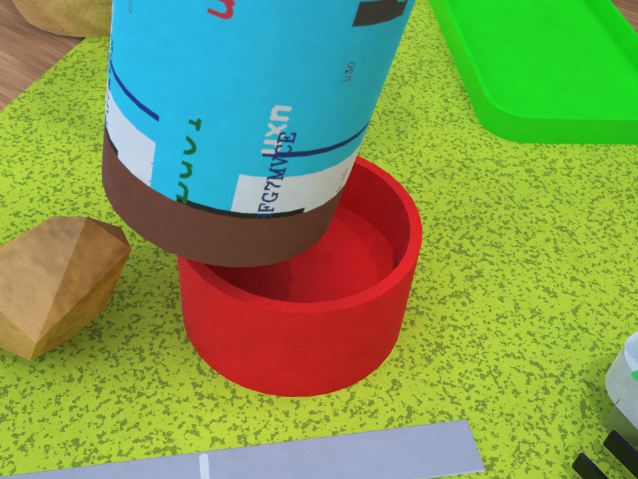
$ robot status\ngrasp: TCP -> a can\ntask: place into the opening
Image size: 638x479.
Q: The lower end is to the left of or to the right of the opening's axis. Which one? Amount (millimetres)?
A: Left, 22.0 mm

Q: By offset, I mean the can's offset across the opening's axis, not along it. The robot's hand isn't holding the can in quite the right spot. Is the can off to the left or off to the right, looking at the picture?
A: It's off to the left.

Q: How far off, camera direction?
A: 0.9 mm too close to the camera.

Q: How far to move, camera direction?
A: 0.9 mm away from the camera.

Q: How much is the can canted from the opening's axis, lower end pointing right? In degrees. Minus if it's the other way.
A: -11

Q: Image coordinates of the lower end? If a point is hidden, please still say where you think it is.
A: (221, 186)

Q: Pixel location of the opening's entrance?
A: (299, 217)

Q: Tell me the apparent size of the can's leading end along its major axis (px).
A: 219 px

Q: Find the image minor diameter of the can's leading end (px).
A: 142 px

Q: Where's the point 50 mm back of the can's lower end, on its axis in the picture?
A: (258, 20)

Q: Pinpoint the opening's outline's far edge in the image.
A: (297, 149)

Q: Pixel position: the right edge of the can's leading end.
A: (325, 203)

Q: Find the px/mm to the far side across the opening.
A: 2.4

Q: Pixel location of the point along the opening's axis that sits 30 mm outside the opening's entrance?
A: (306, 131)

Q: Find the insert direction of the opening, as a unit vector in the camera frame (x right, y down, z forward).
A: [-0.07, 0.72, 0.69]

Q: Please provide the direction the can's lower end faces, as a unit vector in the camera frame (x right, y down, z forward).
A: [-0.26, 0.70, 0.67]

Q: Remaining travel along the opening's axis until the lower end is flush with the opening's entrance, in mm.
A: 11.7 mm

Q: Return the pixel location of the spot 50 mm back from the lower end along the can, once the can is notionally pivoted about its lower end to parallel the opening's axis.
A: (216, 14)

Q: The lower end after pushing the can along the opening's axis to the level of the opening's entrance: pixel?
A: (222, 217)

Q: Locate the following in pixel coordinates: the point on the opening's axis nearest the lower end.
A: (302, 186)
